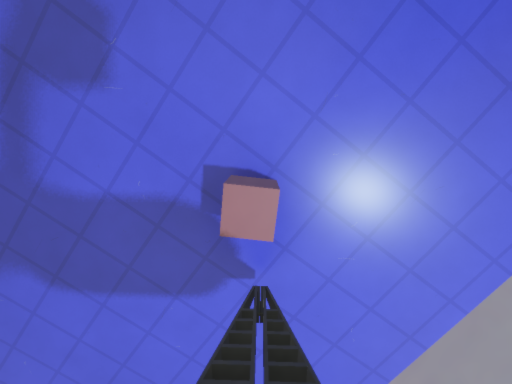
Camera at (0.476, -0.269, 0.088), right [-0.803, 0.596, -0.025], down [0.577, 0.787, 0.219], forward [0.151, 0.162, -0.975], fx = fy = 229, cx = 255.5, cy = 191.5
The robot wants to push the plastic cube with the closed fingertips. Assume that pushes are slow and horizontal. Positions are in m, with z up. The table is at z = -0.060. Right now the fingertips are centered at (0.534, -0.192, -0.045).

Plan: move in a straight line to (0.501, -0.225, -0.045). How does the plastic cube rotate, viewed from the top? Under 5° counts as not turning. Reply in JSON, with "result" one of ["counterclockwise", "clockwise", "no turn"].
{"result": "counterclockwise"}

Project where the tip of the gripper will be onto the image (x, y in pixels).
(272, 224)

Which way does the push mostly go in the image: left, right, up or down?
up

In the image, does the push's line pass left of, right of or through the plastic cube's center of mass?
Right of it
